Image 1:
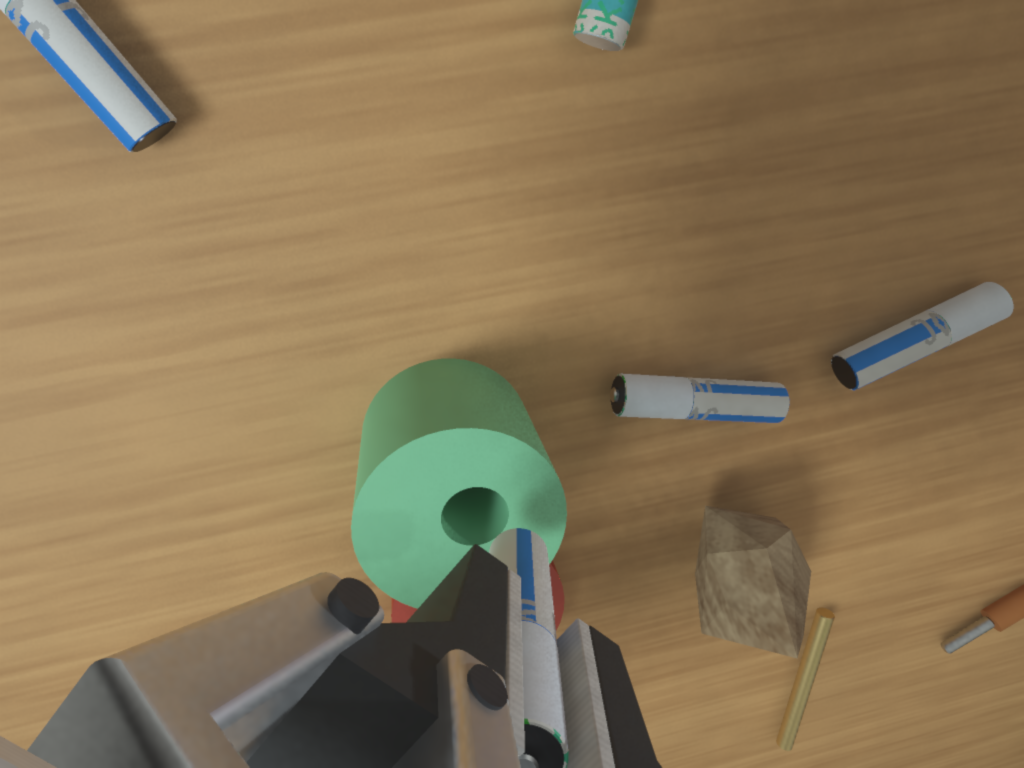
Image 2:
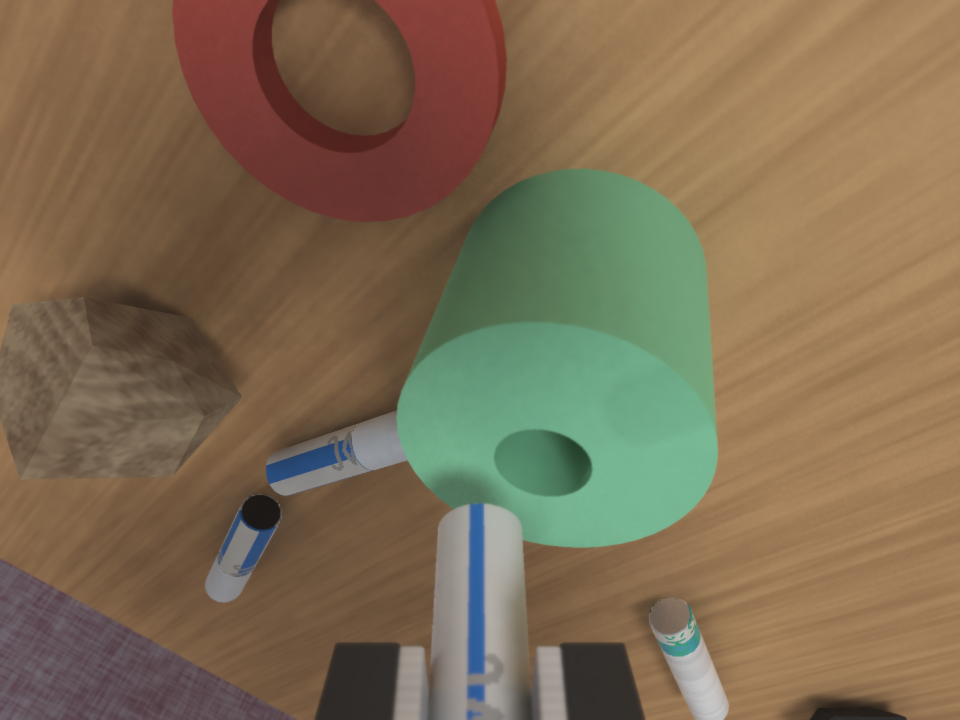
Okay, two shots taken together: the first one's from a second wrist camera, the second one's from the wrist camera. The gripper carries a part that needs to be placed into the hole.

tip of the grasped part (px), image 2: (479, 528)
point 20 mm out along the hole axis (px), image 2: (518, 598)
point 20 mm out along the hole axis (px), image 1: (489, 585)
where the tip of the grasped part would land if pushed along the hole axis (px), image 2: (494, 469)
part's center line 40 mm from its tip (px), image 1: (521, 731)
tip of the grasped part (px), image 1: (518, 553)
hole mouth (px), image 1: (475, 516)
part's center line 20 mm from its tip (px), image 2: (479, 684)
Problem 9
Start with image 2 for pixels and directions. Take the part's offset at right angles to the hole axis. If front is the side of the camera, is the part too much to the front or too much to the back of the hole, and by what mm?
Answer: Too much to the back, 3 mm.
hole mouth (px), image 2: (542, 464)
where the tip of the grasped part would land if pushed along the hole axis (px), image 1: (509, 522)
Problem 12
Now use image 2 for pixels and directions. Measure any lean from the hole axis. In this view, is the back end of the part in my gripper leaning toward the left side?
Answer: No
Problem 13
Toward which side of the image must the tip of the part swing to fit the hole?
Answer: Right
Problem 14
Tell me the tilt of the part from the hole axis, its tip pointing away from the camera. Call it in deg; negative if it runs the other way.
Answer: 3
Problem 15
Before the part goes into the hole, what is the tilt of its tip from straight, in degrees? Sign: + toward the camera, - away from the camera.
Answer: -3°
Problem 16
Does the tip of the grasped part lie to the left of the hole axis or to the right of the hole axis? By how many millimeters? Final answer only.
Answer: left, 6 mm
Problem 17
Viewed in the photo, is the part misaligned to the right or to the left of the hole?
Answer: Left
